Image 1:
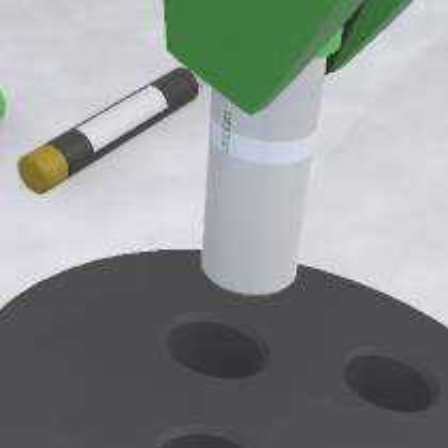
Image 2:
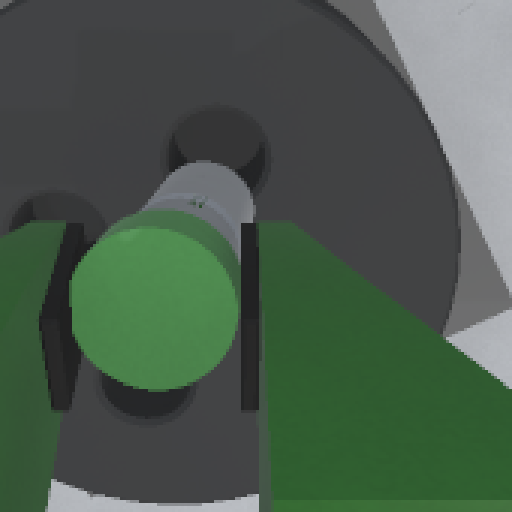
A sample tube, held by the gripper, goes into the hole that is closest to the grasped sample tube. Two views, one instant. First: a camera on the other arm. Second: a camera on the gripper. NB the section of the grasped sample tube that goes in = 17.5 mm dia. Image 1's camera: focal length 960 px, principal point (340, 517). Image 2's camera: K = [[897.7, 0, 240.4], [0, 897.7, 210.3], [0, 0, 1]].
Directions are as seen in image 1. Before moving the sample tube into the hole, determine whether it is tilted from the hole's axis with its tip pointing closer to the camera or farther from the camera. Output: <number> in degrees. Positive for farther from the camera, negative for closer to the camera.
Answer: 3
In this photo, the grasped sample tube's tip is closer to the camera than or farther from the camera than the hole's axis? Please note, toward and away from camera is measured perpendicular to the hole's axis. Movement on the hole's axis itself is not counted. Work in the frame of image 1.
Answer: Closer
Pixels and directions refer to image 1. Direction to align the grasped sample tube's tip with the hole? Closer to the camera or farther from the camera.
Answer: Farther
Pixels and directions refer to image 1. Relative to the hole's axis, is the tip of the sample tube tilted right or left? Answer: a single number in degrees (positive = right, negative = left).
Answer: 7
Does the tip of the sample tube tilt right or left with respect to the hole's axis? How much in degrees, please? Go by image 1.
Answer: Right, 7°
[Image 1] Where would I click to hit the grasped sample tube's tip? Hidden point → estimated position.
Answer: (248, 271)
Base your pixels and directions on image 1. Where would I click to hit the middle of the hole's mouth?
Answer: (216, 344)
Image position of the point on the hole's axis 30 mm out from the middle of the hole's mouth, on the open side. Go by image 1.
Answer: (248, 208)
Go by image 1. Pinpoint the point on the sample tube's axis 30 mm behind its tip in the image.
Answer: (264, 112)
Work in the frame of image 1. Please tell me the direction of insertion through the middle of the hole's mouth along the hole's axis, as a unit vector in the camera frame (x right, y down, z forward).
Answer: [-0.28, 0.70, 0.66]
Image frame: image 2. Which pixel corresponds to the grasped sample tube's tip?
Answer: (205, 208)
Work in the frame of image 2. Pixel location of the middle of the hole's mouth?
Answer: (215, 159)
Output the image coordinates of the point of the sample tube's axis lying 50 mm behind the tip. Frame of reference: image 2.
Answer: (154, 305)
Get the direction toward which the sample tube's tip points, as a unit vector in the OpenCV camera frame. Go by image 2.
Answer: [0.09, -0.24, 0.97]
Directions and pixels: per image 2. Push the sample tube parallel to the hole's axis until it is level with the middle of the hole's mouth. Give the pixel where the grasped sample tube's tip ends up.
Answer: (208, 176)
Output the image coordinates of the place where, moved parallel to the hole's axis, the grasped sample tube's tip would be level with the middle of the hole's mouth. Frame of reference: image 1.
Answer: (228, 355)
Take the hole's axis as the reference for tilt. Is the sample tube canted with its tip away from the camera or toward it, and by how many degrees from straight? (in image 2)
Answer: Tip away from the camera, 5°
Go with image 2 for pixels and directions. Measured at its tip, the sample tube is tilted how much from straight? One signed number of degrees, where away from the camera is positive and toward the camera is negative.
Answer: +5°
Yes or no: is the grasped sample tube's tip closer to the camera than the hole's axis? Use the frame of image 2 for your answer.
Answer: No
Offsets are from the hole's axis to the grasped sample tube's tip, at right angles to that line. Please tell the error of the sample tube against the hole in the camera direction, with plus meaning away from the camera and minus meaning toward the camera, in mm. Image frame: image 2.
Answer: +3.6 mm
